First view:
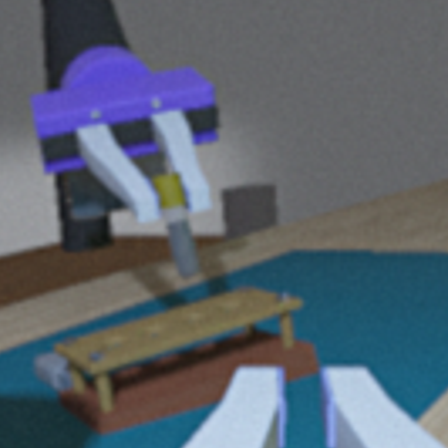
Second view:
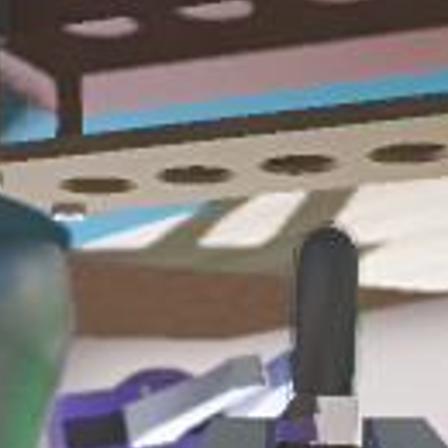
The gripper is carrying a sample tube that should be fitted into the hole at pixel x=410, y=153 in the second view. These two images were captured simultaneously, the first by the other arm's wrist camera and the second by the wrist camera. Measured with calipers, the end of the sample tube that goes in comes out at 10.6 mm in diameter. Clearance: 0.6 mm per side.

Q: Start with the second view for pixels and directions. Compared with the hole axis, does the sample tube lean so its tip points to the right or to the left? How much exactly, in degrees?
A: right, 4°
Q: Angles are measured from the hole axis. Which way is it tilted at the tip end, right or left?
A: right
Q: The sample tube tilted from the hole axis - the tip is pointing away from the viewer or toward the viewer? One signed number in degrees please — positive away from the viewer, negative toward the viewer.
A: 1
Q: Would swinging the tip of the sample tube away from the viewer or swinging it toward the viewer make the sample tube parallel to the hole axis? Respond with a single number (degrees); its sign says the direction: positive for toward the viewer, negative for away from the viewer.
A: 1
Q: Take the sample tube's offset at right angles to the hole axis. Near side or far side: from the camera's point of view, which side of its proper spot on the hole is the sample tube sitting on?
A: Near side
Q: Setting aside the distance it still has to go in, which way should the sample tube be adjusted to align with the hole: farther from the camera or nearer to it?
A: Farther
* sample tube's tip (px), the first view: (190, 279)
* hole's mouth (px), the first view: (231, 306)
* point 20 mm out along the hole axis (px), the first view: (224, 260)
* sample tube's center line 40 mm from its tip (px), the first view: (169, 189)
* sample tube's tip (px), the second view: (329, 221)
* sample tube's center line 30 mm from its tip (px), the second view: (321, 424)
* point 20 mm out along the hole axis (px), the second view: (416, 278)
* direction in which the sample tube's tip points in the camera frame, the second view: [0.05, -0.99, 0.16]
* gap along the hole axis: 13 mm
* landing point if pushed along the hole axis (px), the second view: (327, 139)
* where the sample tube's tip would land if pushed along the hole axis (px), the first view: (195, 307)
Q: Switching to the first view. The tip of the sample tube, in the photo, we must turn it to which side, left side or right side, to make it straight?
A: left
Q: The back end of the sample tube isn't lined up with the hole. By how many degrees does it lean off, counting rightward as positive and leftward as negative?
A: -4°
